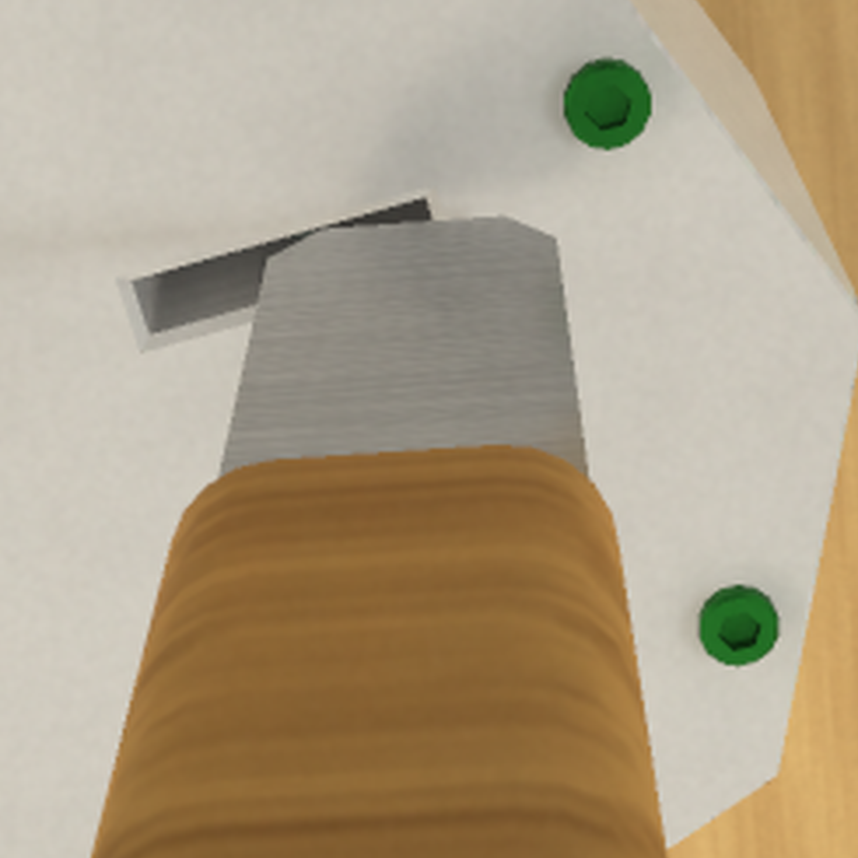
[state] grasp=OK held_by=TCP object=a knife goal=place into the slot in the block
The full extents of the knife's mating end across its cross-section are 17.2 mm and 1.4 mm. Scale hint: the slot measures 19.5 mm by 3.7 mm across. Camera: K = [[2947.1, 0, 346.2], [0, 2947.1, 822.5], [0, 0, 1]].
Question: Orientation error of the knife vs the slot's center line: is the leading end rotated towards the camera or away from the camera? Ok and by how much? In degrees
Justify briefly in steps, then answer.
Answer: If it were straight, the knife would be seen about 16° from end-on
It's seen about 14° from end-on
Its rear end leans 16 - 14 = 2° towards the camera, so its leading end points away from the camera
=> away, 2°
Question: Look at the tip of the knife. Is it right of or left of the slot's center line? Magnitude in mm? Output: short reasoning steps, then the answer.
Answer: Leading end at (413, 228), slot at (285, 270)
Gap along the axis ≈ 2.6 mm
Pushed straight in, it lands at (413, 216)
Its miss has a component of 125.2 px right
Scale that way ≈ 15.85 px/mm
Offset = 125.2 / 15.85 = 7.9 mm
=> right, 7.9 mm
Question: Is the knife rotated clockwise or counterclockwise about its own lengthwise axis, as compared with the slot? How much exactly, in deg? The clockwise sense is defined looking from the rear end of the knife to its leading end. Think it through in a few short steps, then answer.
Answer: Across its leading end, its midline runs from (322, 234) to (505, 221)
Matched to the slot, that would run from (326, 252) to (502, 203)
So it's rolled about 12° clockwise
=> clockwise, 12°
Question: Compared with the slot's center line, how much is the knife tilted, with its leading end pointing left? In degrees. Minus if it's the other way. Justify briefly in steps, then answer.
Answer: Leading end at (413, 228)
50 mm back along its center line: (402, 484)
If it were straight, that would be at (419, 521)
The difference has a component of 19.7 px left
At about 21.38 px/mm, that's 19.7 / 21.38 = 0.9 mm
Its rear end leans asin(0.9 / 50) = 1° that way, so its leading end points right
=> -1
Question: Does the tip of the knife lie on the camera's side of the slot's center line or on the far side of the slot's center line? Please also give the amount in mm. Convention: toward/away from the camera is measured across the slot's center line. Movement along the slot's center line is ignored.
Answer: camera's side, 3.9 mm
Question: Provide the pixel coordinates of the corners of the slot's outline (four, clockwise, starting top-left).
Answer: (129, 284), (426, 200), (442, 256), (148, 338)
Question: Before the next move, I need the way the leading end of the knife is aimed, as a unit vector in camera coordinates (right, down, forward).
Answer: [0.03, -0.42, 0.91]
